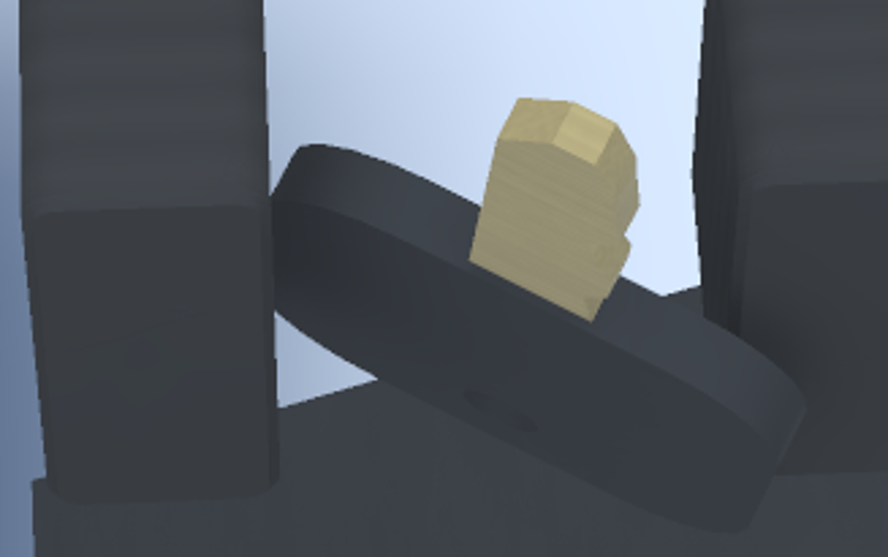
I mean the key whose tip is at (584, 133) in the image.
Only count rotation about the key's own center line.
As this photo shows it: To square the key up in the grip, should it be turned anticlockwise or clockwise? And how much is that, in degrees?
Anticlockwise, 29°

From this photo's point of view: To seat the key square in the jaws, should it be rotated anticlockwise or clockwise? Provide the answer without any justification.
Anticlockwise

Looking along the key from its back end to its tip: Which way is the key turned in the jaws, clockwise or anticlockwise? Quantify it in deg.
Anticlockwise, 29°
